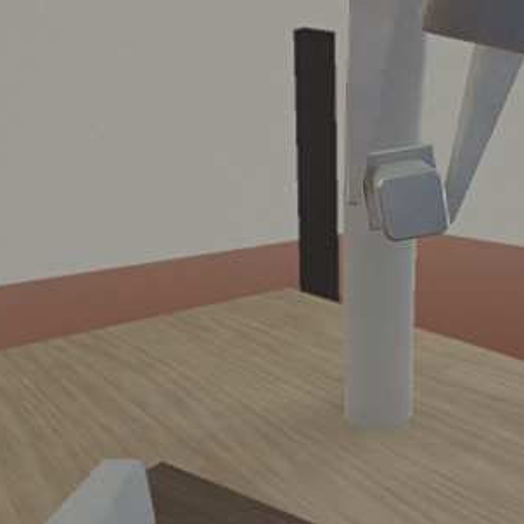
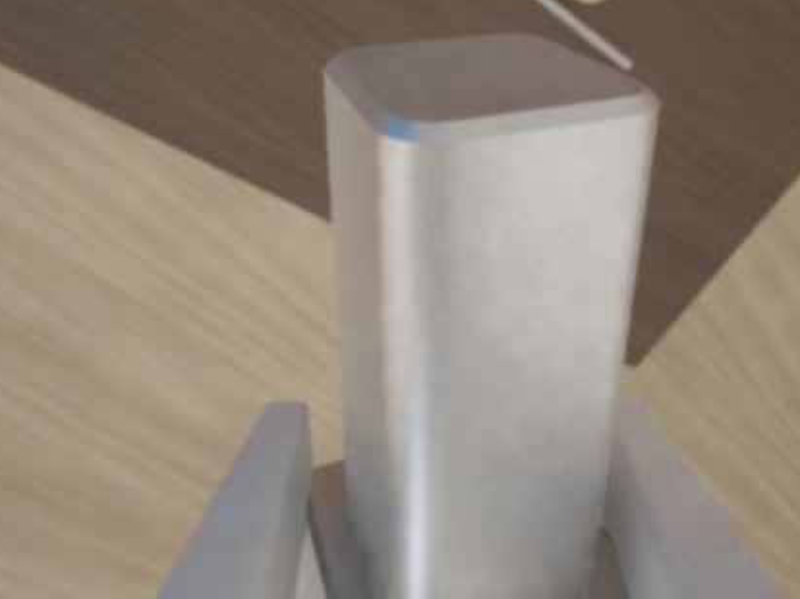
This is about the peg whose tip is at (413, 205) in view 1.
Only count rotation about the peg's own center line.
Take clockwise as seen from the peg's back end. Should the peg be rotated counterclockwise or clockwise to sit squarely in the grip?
Counterclockwise
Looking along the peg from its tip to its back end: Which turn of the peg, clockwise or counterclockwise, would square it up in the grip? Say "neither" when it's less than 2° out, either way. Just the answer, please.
Clockwise
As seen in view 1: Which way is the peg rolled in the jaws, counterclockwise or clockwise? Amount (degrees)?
21° counterclockwise
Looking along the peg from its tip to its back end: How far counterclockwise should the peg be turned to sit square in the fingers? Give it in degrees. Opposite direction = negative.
-21
